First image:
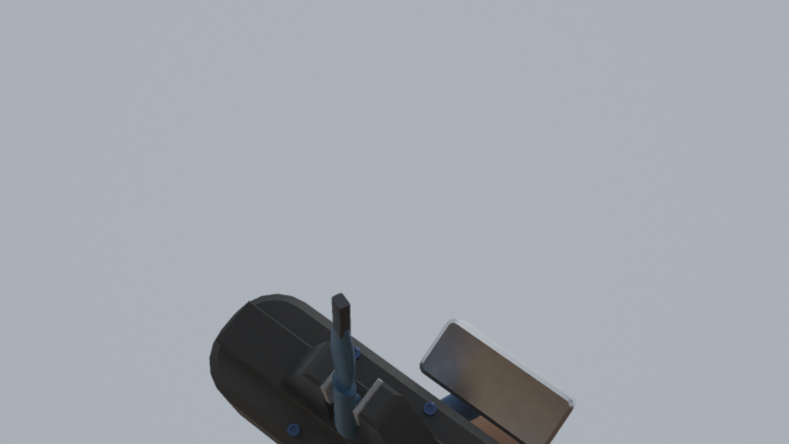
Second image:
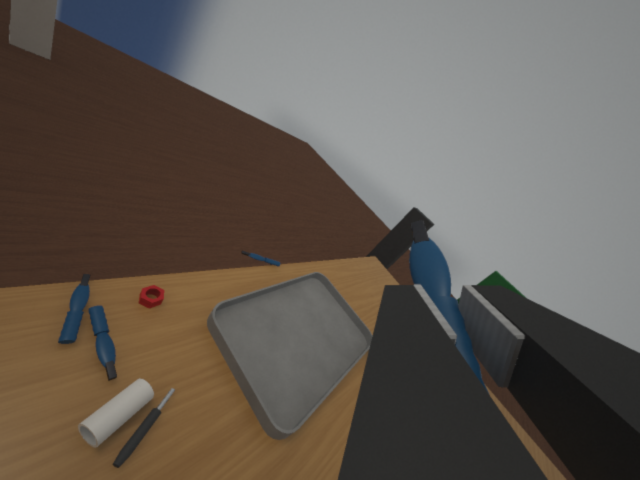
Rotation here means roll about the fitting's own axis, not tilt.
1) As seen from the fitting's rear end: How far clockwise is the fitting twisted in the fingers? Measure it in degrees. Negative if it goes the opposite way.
-23
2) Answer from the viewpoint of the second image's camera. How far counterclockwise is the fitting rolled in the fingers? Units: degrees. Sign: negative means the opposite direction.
23
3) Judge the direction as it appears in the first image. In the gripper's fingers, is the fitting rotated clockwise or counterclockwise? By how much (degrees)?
23 deg clockwise
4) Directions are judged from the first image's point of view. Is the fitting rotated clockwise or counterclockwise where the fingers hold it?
clockwise
